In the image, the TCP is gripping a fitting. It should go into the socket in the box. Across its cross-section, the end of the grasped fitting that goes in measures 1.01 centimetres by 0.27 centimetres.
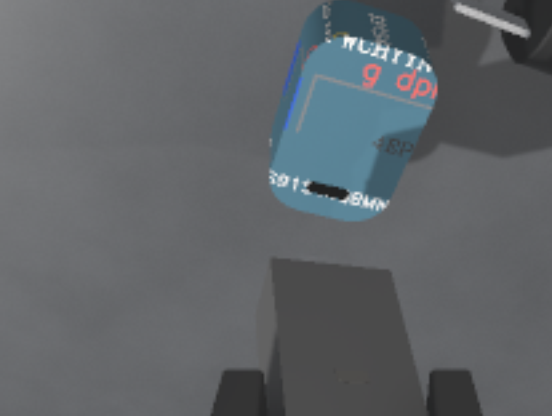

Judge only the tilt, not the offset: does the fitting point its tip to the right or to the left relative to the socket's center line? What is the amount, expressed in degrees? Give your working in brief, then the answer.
Tip at [316, 260]
30 mm back along its center line: [333, 361]
If it were straight, that would be at [321, 359]
The difference has a component of 11.9 px to the right
At about 5.04 px/mm, that's 11.9 / 5.04 = 2.4 mm
Its back end leans asin(2.4 / 30) = 5° that way, so its tip points to the left
=> 5° left
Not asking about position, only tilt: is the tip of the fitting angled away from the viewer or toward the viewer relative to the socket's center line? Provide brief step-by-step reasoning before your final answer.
Tip at [316, 260]
30 mm back along its center line: [333, 361]
If it were straight, that would be at [321, 359]
The difference has a component of 3.1 px away from the viewer
At about 3.36 px/mm, that's 3.1 / 3.36 = 0.9 mm
Its back end leans asin(0.9 / 30) = 2° that way, so its tip points toward the viewer
=> Toward
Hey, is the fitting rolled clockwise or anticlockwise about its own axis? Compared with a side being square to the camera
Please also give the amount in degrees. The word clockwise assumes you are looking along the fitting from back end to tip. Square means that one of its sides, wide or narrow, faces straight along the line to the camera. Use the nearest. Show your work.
Across its tip, its midline runs from [296, 258] to [336, 262]
Square to the camera, that would run from [296, 263] to [337, 257]
So it's rolled about 20° clockwise
=> 20° clockwise
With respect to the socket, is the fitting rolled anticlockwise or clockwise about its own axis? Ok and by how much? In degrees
4° anticlockwise
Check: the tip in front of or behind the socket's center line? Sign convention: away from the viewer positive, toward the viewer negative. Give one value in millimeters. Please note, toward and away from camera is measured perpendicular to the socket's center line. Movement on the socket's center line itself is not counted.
+3.8
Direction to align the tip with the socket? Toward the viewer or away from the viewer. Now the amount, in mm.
3.8 mm toward
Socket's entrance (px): [328, 190]
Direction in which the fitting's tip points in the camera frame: [-0.14, -0.70, 0.70]
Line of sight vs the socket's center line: 35°
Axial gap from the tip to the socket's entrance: 21.4 mm
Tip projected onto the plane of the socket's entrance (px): [314, 204]
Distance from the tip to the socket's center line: 5.2 mm
